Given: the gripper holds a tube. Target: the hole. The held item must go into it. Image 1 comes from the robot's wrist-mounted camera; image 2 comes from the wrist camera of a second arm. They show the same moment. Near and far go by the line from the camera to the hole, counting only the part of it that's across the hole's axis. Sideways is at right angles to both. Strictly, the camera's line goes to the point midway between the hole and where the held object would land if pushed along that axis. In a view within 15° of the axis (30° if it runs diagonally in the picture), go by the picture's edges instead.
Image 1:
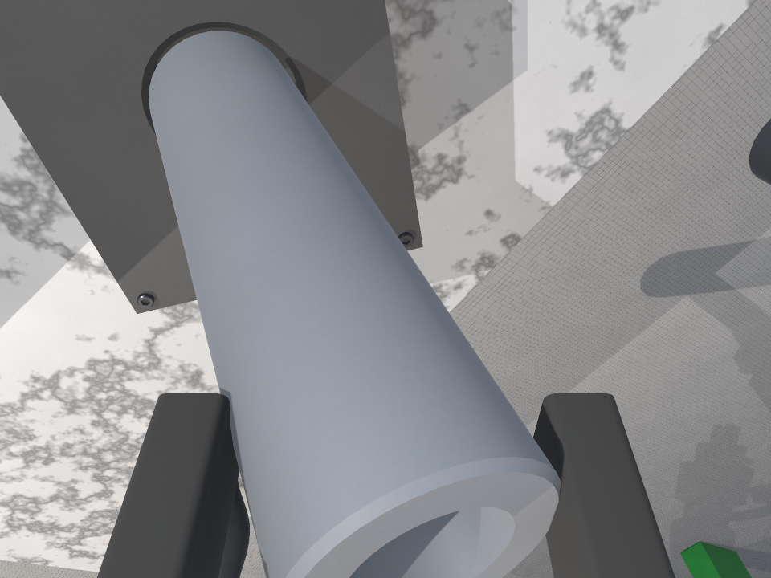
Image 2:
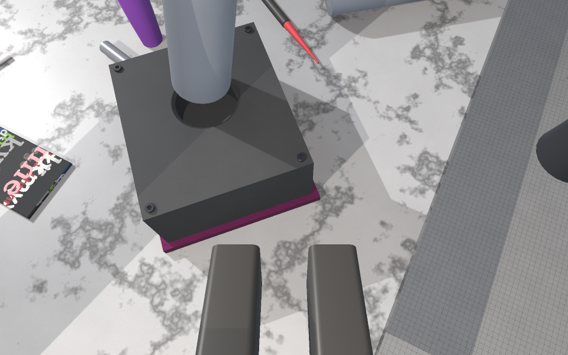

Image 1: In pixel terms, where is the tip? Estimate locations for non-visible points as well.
(222, 102)
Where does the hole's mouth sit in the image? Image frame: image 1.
(226, 104)
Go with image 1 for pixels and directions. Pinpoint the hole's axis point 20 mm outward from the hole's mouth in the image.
(225, 139)
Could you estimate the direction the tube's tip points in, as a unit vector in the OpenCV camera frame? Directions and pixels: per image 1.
[-0.37, -0.62, 0.69]
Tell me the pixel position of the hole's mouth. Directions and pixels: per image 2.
(205, 98)
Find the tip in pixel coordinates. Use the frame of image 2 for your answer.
(201, 79)
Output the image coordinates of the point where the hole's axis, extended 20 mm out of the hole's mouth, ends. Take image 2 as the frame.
(198, 78)
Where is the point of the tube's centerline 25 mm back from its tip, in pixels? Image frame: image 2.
(200, 50)
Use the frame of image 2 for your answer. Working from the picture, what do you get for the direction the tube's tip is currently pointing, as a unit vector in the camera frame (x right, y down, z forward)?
[-0.16, 0.44, 0.88]
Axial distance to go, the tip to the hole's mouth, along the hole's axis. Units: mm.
11.4 mm
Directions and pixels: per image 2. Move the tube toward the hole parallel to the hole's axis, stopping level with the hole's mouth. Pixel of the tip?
(205, 90)
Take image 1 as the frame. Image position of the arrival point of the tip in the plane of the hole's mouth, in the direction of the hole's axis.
(223, 83)
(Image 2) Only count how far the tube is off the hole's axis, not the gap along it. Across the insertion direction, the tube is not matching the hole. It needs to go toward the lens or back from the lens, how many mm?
Toward the lens, 5.8 mm.
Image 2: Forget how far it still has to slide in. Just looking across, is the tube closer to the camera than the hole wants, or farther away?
farther away
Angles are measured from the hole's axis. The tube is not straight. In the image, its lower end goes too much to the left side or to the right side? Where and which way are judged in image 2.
left
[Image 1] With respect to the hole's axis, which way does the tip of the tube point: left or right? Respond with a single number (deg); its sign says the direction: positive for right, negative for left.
-12
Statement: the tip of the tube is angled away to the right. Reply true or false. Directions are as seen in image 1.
false
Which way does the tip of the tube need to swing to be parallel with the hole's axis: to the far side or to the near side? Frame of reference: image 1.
near side
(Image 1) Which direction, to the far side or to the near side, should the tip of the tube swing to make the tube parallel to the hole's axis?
near side
